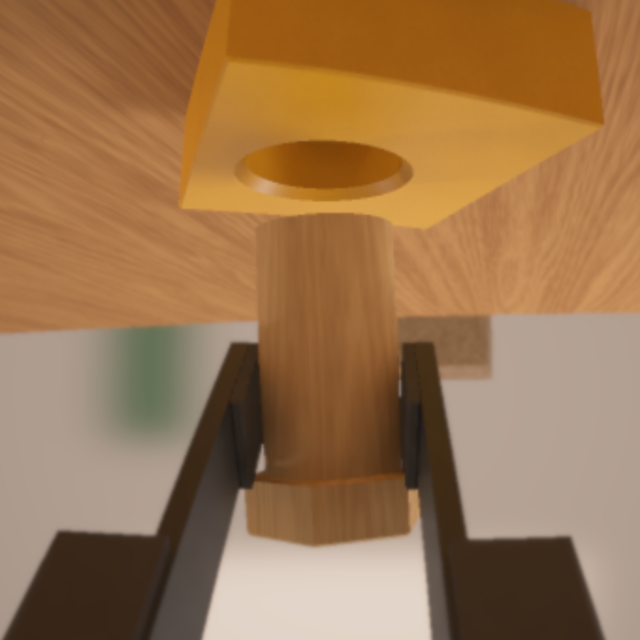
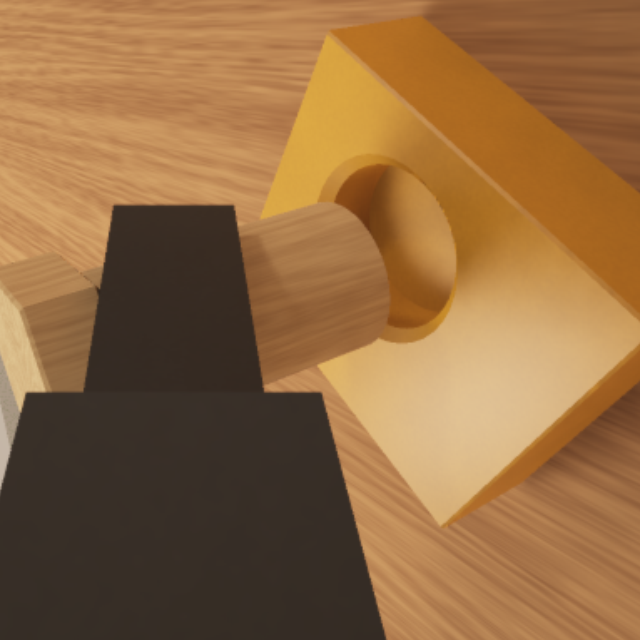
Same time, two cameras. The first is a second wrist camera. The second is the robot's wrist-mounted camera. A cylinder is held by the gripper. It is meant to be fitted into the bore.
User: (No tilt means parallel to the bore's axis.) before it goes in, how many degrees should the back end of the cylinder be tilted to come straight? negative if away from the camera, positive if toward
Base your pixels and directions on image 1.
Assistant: +4°
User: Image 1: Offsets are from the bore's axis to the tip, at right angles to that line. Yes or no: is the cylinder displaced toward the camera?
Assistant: Yes
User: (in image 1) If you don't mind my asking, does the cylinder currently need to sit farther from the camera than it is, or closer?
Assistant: farther
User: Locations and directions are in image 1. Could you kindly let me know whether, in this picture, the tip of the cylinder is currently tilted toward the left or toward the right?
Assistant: The tip is tilted toward the left.
